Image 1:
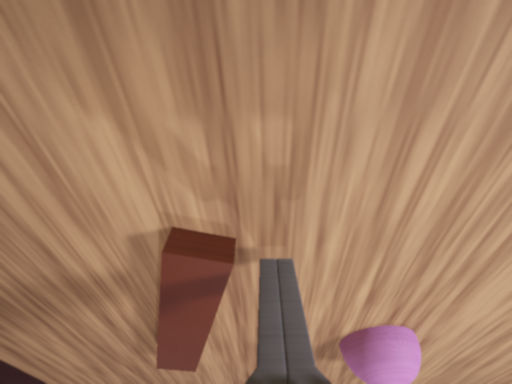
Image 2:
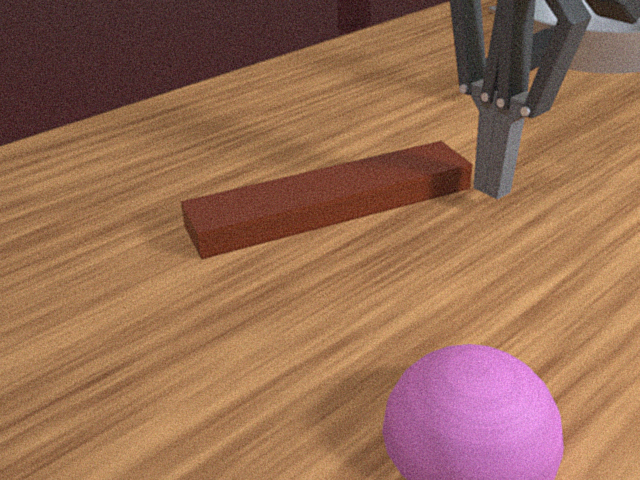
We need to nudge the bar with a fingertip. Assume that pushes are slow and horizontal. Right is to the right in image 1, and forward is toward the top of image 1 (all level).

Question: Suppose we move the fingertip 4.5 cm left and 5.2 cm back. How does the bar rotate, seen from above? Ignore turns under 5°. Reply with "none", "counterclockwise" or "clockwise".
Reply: counterclockwise

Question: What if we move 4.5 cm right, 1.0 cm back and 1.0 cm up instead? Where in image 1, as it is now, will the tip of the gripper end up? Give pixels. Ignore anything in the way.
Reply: [359, 292]

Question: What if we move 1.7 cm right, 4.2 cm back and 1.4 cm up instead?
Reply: [301, 328]

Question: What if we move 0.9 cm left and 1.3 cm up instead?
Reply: [258, 287]

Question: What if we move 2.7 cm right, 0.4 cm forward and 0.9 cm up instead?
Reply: [330, 275]
